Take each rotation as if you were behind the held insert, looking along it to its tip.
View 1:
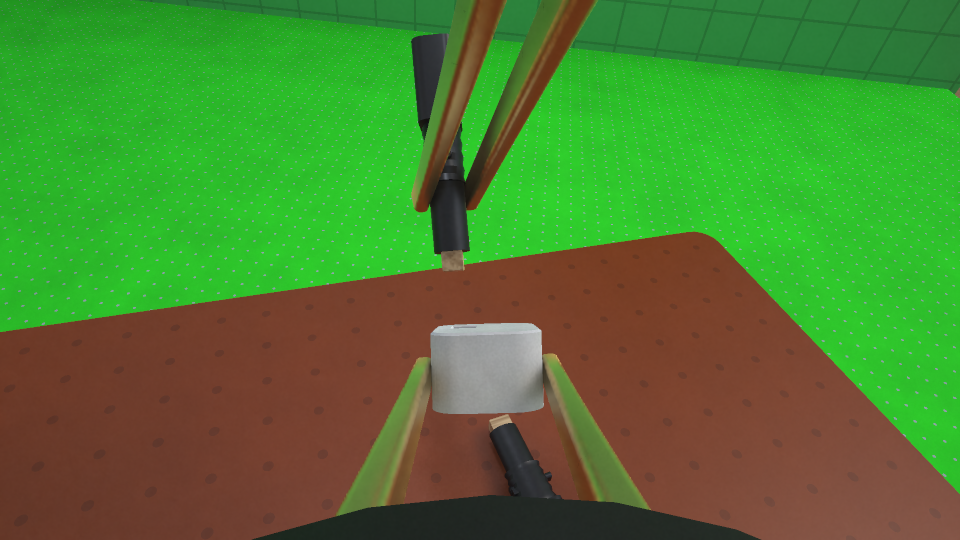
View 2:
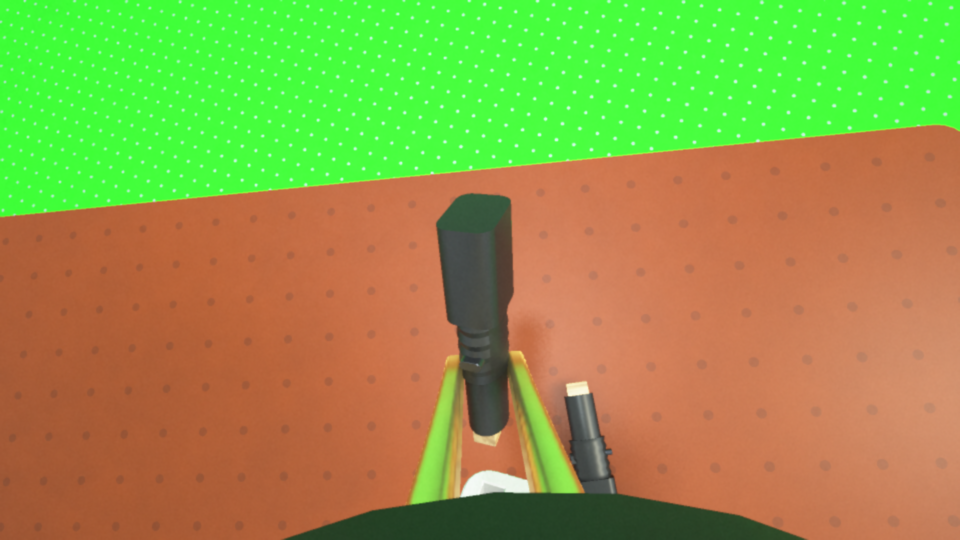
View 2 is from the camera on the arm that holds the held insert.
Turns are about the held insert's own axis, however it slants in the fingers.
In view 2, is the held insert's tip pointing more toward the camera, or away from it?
away
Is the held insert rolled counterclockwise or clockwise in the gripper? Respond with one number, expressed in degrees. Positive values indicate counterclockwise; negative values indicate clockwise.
-20.8
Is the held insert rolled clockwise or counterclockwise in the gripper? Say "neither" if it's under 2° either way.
clockwise
